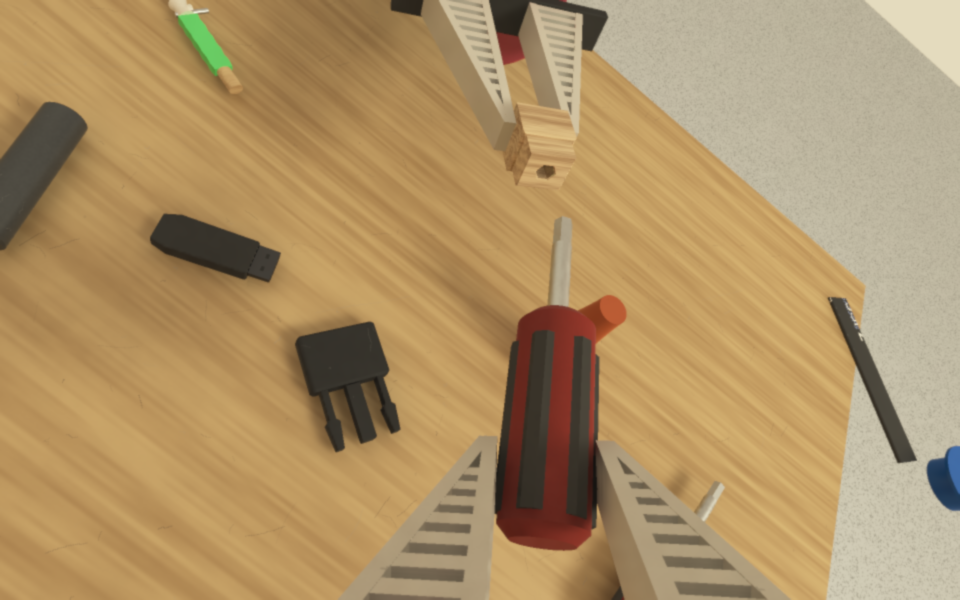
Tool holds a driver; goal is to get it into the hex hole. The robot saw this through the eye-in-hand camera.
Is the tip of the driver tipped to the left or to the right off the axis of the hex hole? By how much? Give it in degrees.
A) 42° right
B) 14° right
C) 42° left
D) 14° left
B
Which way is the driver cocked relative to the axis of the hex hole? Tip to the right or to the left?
right
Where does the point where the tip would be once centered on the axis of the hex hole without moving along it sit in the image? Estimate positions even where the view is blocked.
(560, 228)
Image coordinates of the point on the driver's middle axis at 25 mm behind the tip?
(559, 287)
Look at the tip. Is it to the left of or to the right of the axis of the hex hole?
right
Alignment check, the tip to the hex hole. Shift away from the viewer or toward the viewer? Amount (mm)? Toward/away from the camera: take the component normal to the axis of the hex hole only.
2.9 mm away
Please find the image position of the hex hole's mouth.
(545, 172)
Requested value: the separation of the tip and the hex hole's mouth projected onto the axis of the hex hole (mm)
24.9
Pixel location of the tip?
(563, 221)
